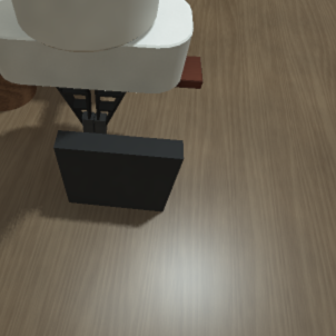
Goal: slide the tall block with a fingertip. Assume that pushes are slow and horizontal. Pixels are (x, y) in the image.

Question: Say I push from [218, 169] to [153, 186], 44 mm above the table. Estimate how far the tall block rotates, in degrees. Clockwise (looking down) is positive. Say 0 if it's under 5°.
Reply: 11

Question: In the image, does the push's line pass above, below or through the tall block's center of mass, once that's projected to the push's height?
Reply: Below it

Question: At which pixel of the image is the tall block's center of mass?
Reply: [117, 176]

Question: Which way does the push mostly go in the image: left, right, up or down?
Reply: left
